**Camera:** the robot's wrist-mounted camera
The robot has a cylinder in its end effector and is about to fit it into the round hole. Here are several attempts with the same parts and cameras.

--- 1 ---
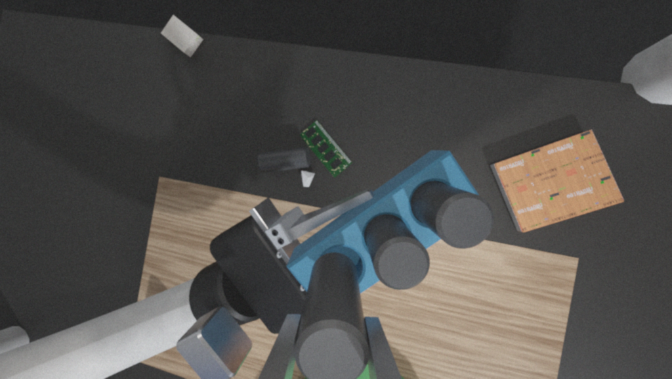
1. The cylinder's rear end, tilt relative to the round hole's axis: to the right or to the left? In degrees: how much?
0.0°
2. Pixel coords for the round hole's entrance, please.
(341, 268)
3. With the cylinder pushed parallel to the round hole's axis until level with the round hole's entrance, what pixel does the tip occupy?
(334, 264)
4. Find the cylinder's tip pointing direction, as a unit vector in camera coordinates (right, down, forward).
[0.01, -0.15, 0.99]

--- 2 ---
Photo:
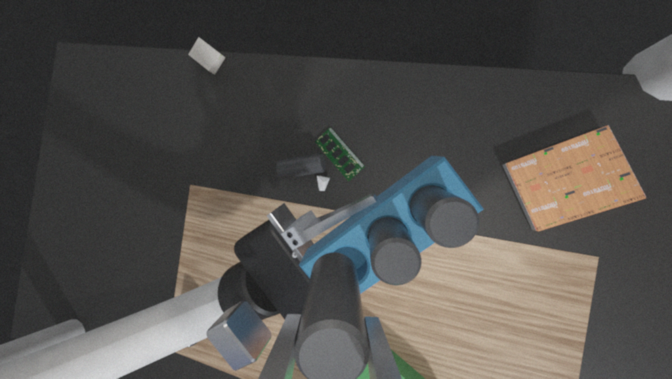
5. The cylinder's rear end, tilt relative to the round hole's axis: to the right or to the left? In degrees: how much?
right, 4.7°
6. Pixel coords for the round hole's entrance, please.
(347, 266)
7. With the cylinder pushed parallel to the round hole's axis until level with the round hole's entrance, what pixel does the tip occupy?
(338, 254)
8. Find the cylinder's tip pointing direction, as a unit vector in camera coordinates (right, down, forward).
[0.01, -0.15, 0.99]

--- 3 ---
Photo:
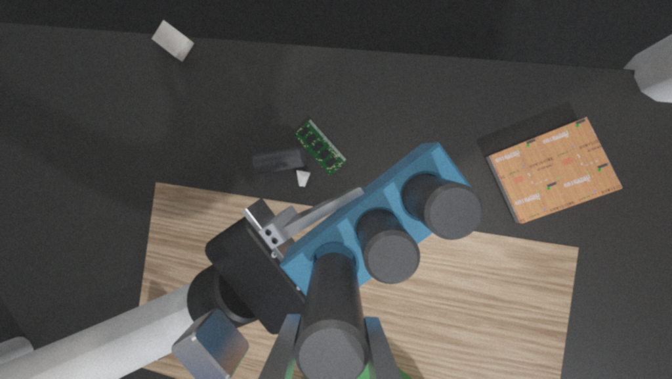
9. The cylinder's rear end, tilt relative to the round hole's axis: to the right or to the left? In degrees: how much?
0.0°
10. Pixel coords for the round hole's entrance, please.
(334, 265)
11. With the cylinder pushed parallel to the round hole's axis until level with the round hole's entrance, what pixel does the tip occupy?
(334, 265)
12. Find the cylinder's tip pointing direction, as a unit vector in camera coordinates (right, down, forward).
[0.01, -0.15, 0.99]

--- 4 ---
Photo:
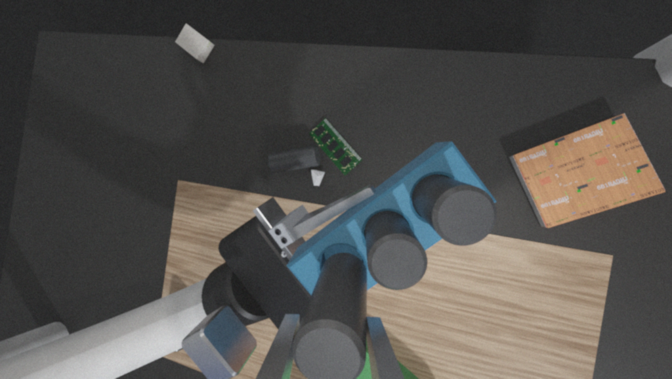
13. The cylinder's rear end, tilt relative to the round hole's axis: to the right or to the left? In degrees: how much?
left, 2.1°
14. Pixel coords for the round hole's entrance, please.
(341, 267)
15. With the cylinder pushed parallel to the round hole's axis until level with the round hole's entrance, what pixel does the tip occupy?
(345, 267)
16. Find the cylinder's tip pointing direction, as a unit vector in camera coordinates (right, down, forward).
[0.12, -0.15, 0.98]

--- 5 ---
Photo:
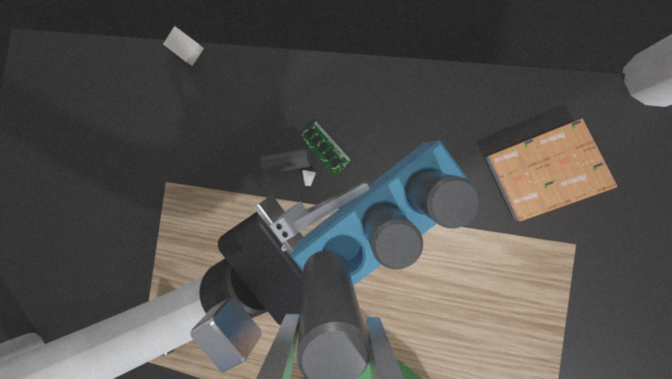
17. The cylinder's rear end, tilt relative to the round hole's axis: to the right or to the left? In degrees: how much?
right, 5.7°
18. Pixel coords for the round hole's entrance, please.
(342, 255)
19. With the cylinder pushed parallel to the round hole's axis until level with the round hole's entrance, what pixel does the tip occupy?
(327, 255)
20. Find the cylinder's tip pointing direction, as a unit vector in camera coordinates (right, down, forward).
[-0.09, -0.18, 0.98]

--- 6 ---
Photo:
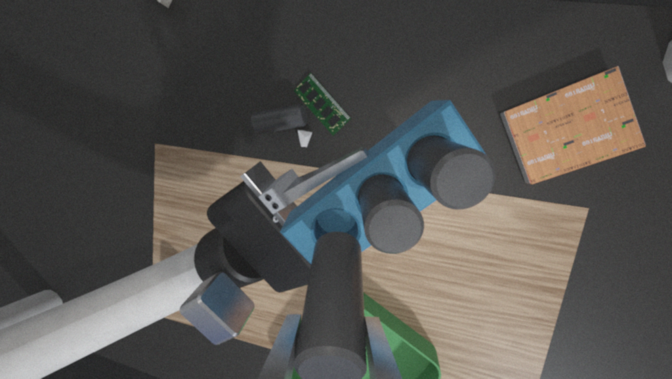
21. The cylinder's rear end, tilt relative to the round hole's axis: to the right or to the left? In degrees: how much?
left, 0.9°
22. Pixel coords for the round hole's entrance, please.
(335, 231)
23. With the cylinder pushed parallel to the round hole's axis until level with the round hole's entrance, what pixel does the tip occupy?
(338, 236)
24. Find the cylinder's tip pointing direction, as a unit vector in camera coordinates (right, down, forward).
[0.05, -0.49, 0.87]

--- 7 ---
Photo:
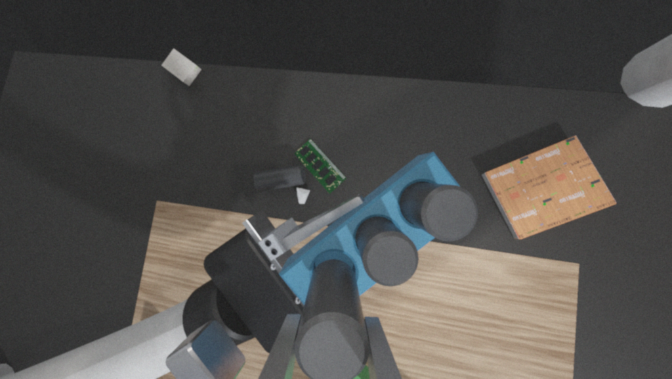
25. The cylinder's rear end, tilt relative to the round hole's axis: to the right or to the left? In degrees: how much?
right, 0.3°
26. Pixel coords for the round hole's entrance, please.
(333, 273)
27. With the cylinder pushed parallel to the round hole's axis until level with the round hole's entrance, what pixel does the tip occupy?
(333, 274)
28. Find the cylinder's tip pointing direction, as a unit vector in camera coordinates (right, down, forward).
[0.00, -0.04, 1.00]

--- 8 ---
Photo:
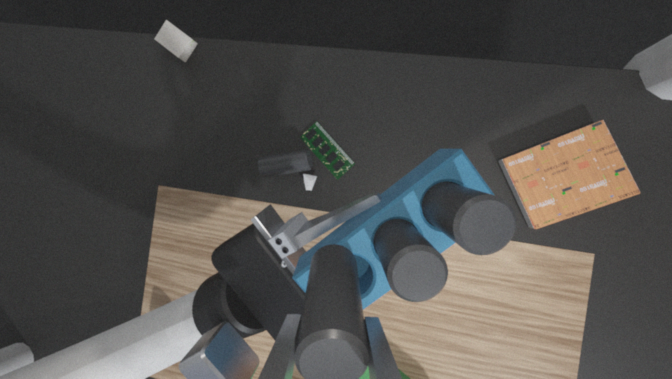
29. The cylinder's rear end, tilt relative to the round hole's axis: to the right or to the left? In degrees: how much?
0.0°
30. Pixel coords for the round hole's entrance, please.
(350, 277)
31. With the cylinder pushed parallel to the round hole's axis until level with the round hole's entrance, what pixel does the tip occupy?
(333, 262)
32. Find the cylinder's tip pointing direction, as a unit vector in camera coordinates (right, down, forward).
[0.00, -0.27, 0.96]
